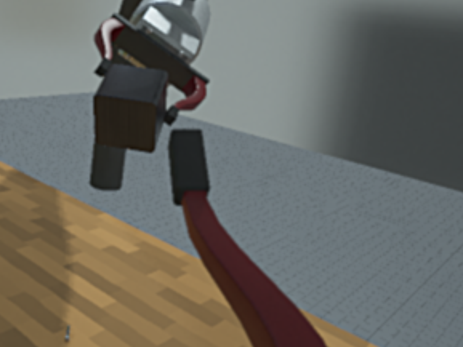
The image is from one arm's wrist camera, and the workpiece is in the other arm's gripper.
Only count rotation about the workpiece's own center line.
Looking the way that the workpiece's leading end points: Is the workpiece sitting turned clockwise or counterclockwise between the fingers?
clockwise
